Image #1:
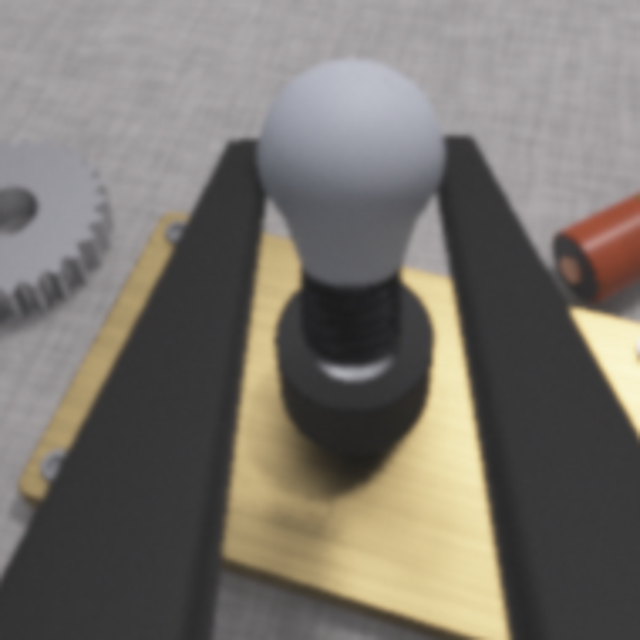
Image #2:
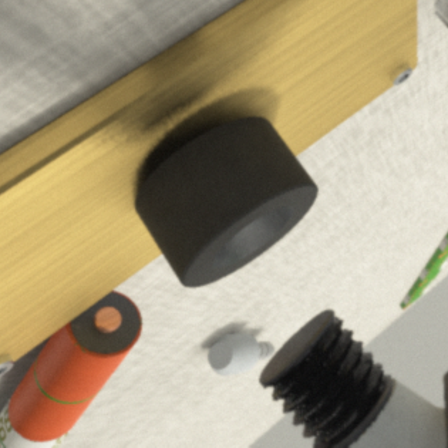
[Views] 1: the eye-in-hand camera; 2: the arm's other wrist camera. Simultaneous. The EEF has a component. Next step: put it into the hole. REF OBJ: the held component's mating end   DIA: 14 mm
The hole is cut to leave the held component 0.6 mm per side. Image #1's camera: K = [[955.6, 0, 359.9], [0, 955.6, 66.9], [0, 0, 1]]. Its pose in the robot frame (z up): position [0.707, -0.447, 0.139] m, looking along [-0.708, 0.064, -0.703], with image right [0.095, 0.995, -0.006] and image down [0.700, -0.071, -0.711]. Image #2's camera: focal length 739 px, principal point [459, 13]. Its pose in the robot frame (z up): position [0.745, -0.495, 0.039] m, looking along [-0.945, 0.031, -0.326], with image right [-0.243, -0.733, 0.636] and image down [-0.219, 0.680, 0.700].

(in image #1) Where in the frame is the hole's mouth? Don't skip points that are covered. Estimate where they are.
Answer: [354, 334]
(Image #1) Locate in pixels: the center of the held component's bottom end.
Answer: [351, 335]
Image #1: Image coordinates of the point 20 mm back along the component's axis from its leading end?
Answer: [351, 212]
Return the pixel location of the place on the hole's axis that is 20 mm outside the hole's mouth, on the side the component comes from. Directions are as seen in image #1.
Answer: [353, 262]
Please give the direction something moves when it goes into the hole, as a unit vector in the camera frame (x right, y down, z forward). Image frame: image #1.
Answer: [0.01, 0.71, 0.70]
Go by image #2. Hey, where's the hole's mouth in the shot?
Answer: [254, 236]
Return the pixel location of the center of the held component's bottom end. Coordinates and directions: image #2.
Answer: [295, 343]
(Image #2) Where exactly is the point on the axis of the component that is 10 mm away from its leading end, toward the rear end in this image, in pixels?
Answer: [340, 396]
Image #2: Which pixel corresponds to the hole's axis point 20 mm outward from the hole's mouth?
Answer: [324, 338]
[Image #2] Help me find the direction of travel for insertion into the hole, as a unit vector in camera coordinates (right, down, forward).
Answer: [-0.64, -0.70, 0.33]
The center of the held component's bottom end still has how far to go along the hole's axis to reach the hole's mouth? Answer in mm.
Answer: 19.1 mm
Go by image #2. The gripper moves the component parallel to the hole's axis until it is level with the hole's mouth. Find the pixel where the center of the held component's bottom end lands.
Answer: [223, 236]
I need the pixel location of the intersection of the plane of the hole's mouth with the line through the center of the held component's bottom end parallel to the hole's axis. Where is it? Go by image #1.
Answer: [352, 401]
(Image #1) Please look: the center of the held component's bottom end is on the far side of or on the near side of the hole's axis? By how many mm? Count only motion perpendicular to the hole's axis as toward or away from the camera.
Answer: 11.1 mm to the near side
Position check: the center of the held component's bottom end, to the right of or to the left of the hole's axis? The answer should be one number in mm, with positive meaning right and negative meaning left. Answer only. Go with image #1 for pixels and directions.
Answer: -0.5
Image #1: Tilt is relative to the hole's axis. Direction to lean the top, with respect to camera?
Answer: Toward the camera.
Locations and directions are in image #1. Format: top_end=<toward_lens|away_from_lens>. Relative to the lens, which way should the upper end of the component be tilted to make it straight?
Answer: top_end=toward_lens
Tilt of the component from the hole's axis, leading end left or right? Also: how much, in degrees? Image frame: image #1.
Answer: 1 degree left
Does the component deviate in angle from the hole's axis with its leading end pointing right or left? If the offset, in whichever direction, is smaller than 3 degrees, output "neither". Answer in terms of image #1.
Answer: neither
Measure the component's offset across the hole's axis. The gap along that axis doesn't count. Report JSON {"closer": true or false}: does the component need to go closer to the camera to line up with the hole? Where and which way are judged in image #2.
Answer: {"closer": false}
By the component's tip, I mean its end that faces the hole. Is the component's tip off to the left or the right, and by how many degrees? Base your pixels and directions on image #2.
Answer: The left, 6°
